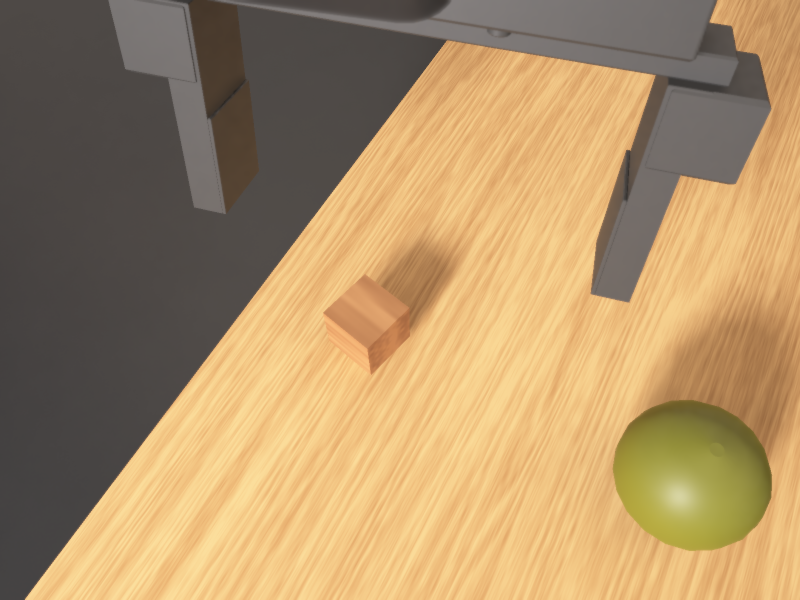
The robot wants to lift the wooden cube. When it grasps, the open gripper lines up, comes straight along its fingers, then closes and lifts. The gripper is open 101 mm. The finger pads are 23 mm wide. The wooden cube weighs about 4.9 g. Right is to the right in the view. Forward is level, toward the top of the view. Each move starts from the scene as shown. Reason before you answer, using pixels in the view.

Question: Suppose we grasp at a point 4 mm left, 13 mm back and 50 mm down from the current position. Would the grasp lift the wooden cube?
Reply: Open fingertips: (260, 316) and (553, 387)
Their height above the table: 11 mm
Way in: clear.
The fingers overlap it by 13 mm from their tips.
Width at the pads: 23 mm
Once gripped, the pads press on it head-on.
Weight: about 4.9 g
Center of mass: (367, 324)
The pads can hold that.
Answer: Yes.

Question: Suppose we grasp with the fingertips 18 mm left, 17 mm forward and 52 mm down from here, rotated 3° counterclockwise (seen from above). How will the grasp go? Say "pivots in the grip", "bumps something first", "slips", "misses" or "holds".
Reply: Open fingertips: (227, 255) and (501, 303)
Their height above the table: 9 mm
Way in: clear.
The fingers overlap it by 10 mm from their tips.
They meet a corner or a slope.
That's too steep for friction to hold.
Answer: slips
